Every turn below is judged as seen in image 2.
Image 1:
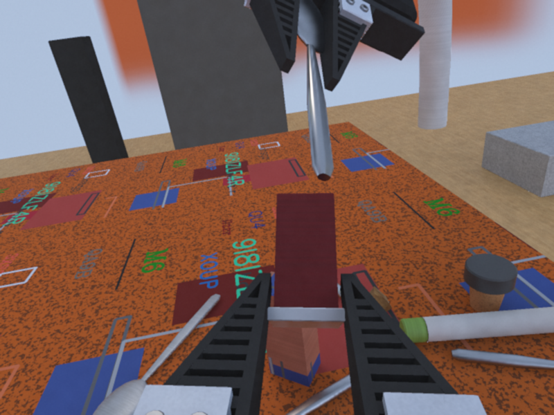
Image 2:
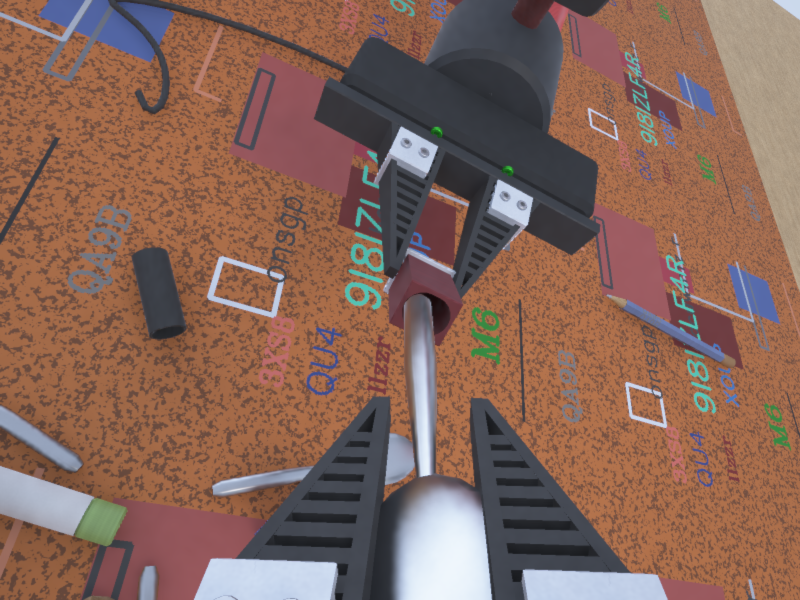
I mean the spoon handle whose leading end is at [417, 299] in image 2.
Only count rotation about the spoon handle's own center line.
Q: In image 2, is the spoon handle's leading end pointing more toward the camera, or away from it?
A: away
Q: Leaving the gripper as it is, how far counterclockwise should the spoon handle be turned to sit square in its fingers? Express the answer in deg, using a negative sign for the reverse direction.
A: -15
